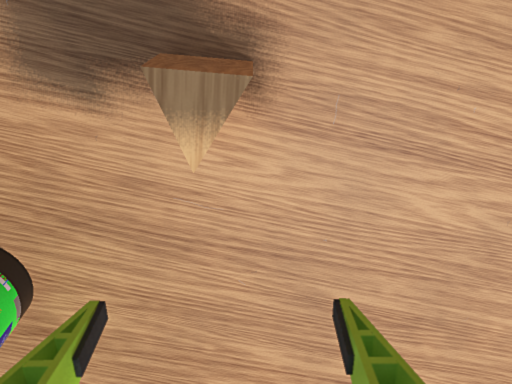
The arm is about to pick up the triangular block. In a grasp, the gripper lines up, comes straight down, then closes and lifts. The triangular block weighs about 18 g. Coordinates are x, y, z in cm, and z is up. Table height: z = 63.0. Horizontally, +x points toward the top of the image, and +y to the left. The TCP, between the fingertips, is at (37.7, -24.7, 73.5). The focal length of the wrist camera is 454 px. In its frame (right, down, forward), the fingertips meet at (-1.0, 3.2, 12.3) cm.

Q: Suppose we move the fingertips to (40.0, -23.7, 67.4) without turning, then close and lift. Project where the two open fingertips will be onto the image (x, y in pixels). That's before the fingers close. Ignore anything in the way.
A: (118, 154) and (282, 153)

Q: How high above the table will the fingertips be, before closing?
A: 4.4 cm

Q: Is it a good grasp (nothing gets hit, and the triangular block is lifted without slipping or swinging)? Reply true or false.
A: false

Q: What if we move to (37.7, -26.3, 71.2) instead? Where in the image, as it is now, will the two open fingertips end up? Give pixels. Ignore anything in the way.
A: (176, 263) and (369, 262)

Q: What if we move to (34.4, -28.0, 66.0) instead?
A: (238, 262) and (373, 261)

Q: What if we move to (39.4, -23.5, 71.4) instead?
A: (77, 218) and (283, 216)

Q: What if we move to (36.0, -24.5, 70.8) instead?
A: (130, 299) and (310, 297)
